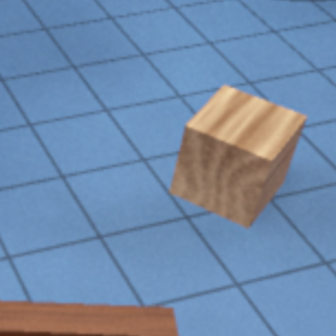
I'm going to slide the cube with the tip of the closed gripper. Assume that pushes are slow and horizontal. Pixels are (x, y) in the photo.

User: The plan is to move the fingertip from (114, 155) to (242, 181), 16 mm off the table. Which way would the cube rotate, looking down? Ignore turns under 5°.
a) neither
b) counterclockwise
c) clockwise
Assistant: b
